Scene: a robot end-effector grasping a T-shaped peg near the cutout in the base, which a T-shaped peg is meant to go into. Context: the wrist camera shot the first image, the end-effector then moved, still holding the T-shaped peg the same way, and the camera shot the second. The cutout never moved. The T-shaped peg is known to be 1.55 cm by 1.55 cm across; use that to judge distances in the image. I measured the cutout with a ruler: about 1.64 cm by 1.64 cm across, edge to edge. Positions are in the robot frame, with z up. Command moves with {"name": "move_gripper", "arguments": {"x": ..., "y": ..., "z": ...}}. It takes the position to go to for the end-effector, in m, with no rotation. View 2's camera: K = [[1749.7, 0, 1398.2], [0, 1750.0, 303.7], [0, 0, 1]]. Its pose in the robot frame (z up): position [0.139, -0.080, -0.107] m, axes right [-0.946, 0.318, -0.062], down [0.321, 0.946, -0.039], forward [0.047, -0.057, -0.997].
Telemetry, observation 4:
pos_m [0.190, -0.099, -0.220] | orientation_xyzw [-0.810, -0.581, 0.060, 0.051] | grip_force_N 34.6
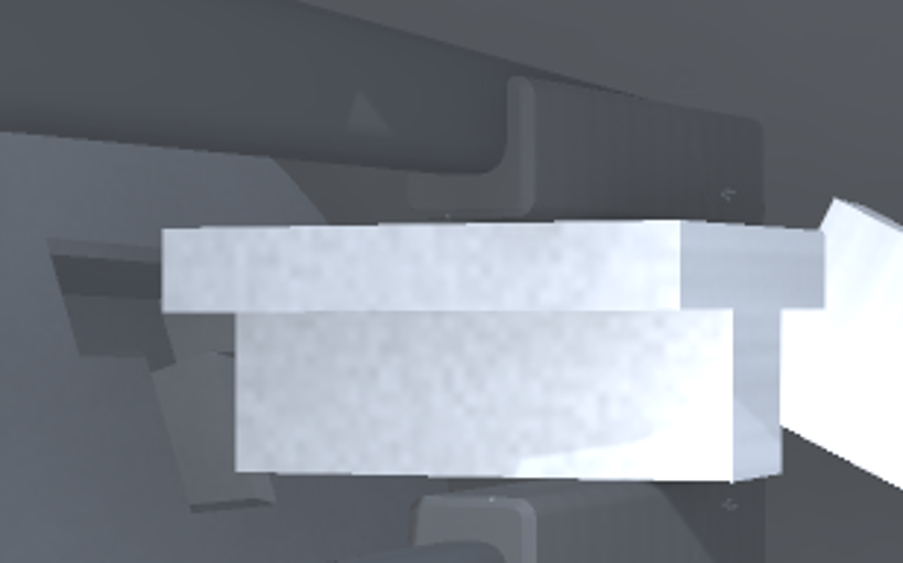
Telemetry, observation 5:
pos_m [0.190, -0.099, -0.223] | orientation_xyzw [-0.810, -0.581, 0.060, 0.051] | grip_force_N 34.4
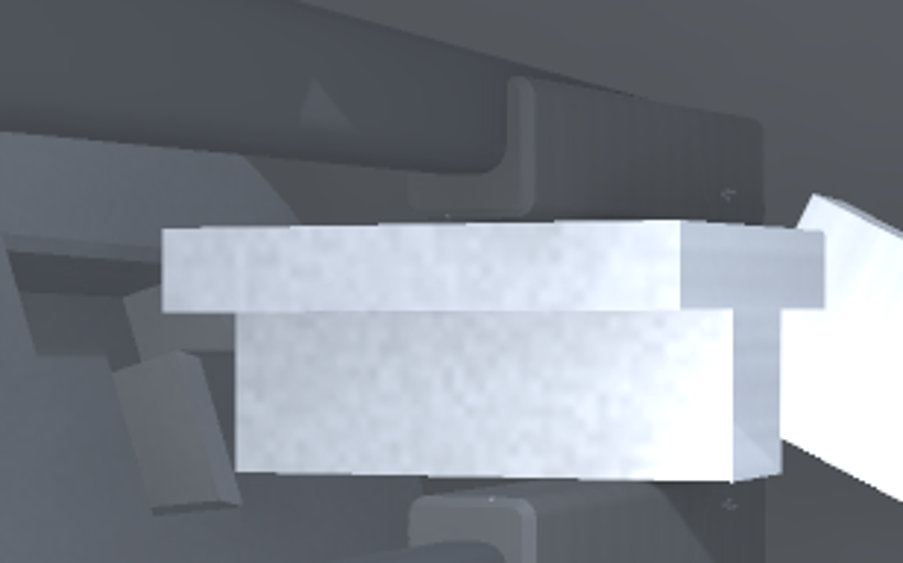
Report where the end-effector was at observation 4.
[0.190, -0.099, -0.220]
